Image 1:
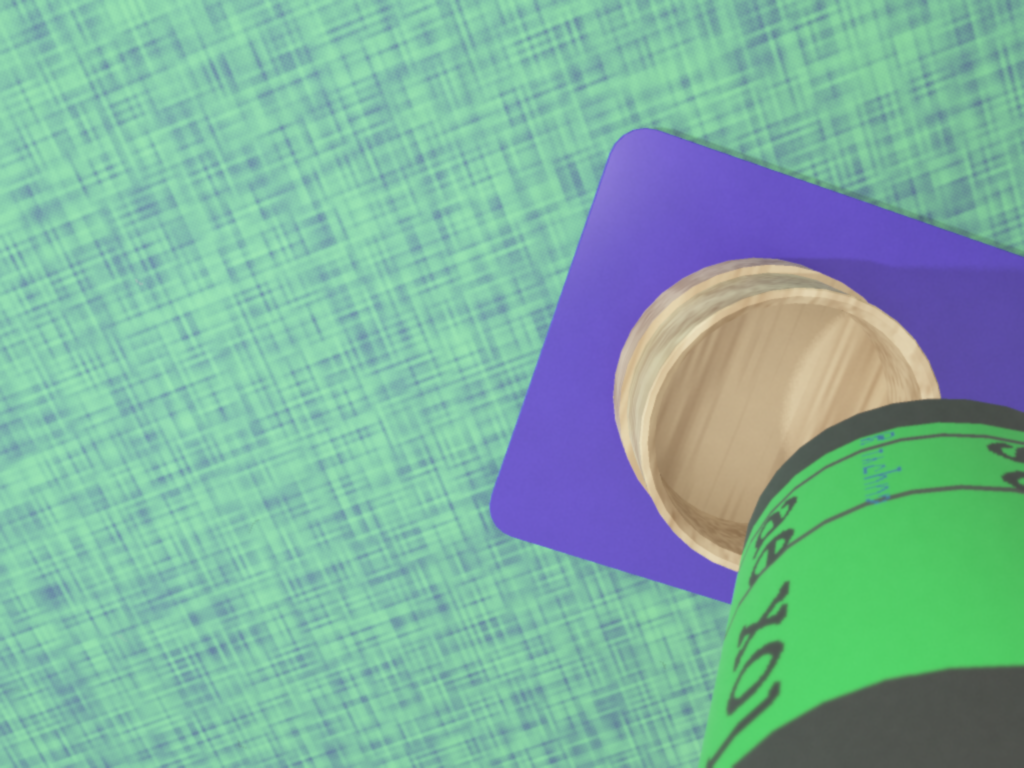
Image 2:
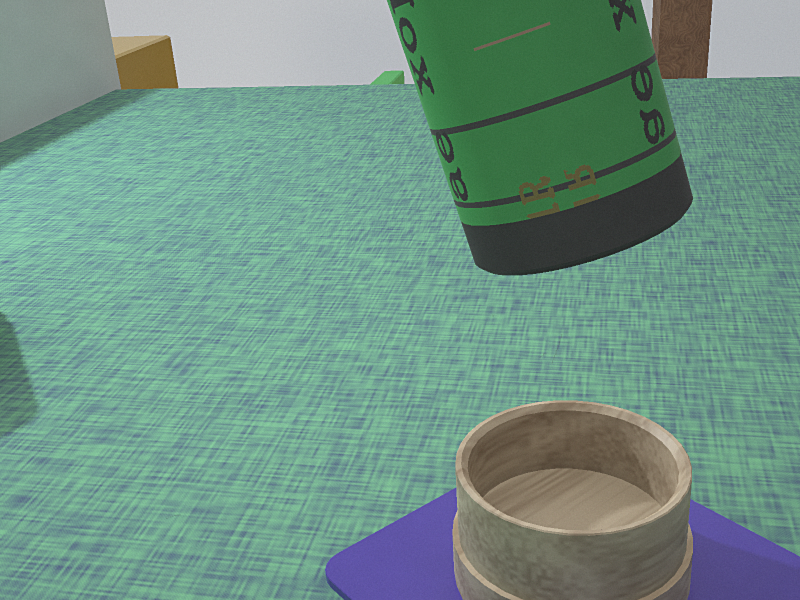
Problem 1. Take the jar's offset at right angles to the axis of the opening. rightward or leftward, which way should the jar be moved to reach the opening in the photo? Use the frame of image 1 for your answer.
leftward
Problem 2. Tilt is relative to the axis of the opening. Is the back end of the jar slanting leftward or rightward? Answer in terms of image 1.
It slants leftward.
